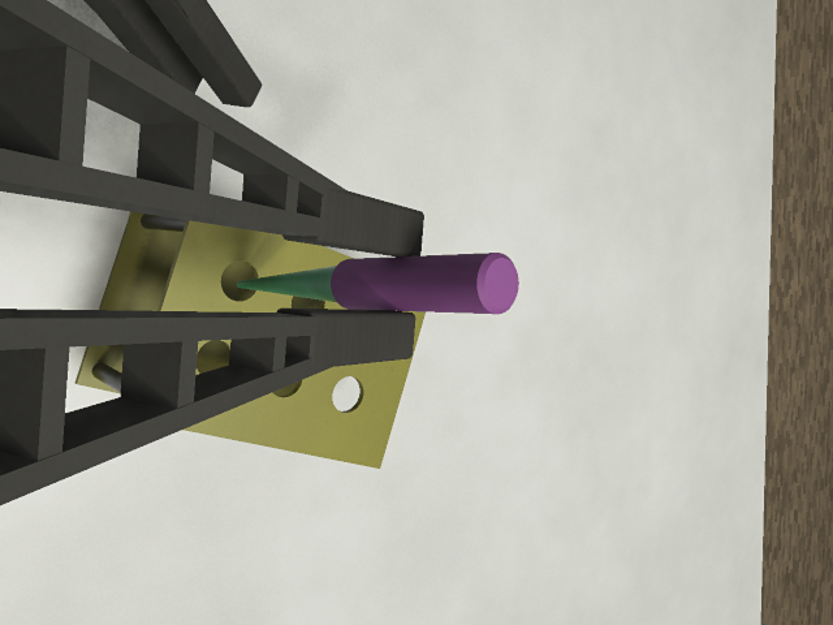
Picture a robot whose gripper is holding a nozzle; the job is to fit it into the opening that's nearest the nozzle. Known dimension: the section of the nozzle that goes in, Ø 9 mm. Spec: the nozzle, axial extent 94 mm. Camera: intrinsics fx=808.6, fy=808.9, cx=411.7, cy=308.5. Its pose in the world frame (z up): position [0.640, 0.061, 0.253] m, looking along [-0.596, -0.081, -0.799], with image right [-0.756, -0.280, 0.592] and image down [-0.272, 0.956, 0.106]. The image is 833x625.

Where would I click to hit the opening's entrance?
(240, 281)
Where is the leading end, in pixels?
(239, 284)
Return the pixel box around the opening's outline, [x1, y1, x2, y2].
[220, 260, 258, 301]
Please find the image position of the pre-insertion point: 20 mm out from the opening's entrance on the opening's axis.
(273, 287)
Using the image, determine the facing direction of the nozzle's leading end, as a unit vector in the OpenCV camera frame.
[-0.67, -0.02, 0.74]
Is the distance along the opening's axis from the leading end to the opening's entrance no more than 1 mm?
Yes
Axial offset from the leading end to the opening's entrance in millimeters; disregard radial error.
0.3 mm
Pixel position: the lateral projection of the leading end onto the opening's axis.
(240, 281)
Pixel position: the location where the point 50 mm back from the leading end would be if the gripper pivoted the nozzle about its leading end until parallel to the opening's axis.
(335, 303)
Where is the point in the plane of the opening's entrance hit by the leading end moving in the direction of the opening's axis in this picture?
(239, 284)
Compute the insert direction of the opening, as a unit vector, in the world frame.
[0.00, 0.00, -1.00]
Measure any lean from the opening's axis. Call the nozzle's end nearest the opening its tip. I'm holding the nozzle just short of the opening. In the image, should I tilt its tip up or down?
Up
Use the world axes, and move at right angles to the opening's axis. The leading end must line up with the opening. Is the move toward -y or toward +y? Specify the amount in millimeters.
-y, 0.9 mm
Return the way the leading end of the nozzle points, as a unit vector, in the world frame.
[0.07, 0.11, -0.99]
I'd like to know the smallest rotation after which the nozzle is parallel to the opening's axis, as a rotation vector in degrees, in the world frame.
[-6, 4, 0]
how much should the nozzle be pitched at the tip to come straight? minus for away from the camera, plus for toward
-5°
